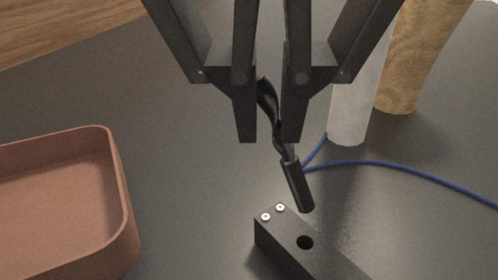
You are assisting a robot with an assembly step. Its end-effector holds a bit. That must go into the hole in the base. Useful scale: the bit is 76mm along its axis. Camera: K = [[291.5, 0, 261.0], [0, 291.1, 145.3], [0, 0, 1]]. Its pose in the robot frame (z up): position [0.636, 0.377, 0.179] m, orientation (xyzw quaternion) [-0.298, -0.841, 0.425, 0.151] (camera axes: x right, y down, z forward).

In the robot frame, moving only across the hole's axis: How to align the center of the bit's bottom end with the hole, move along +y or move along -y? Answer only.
+y

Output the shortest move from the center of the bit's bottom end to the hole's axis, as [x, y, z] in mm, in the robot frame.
[-1.1, 1.1, 0.0]

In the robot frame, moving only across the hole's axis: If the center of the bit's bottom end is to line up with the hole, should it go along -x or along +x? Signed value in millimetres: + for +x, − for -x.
-1.1
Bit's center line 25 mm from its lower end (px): (293, 172)
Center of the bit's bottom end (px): (306, 208)
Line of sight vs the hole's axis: 36°
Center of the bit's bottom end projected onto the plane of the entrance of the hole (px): (302, 242)
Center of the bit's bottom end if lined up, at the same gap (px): (309, 208)
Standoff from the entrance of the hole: 30.0 mm
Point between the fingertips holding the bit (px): (268, 126)
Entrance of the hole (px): (304, 242)
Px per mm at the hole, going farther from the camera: 1.4

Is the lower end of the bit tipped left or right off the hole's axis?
Right

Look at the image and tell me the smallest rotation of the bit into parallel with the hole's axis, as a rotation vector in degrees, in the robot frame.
[-18, -11, 0]

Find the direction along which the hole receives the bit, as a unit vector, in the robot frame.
[0.00, 0.00, -1.00]
